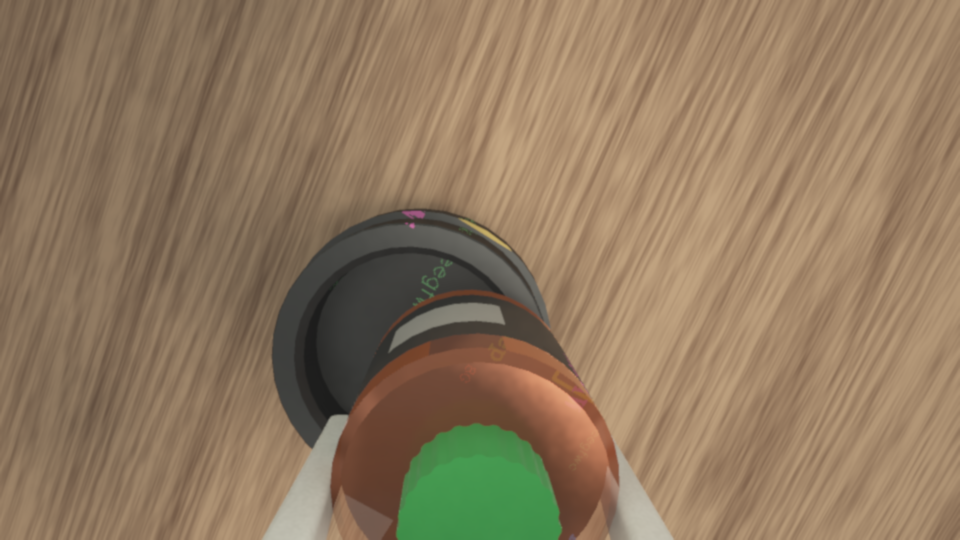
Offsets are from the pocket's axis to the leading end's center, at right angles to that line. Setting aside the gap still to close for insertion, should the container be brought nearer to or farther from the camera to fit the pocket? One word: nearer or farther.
nearer
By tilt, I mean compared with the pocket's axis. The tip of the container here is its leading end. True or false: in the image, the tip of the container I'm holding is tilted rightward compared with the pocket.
False
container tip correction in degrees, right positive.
3
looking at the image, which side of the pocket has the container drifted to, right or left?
right
